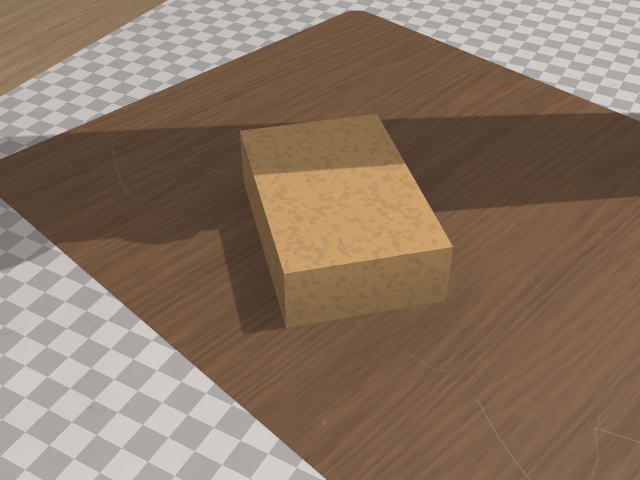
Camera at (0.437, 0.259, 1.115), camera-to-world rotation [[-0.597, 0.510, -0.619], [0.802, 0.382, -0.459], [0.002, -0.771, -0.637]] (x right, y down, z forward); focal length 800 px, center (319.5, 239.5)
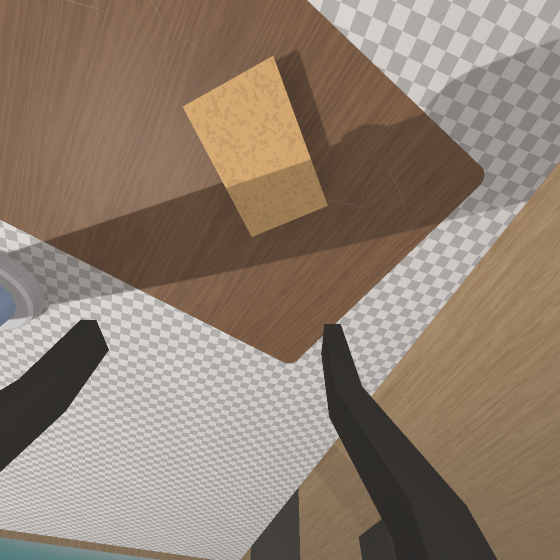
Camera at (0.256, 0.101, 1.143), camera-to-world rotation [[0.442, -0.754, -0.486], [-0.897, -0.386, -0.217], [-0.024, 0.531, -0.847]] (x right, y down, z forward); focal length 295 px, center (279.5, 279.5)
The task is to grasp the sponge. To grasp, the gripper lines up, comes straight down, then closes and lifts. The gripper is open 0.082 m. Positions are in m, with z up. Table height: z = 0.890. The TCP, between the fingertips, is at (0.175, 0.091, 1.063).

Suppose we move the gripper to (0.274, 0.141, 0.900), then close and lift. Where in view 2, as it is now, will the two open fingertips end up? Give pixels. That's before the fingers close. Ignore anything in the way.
(182, 31) and (310, 31)

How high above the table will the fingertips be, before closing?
0.010 m

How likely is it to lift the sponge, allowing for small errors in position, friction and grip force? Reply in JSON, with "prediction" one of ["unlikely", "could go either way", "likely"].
{"prediction": "unlikely"}
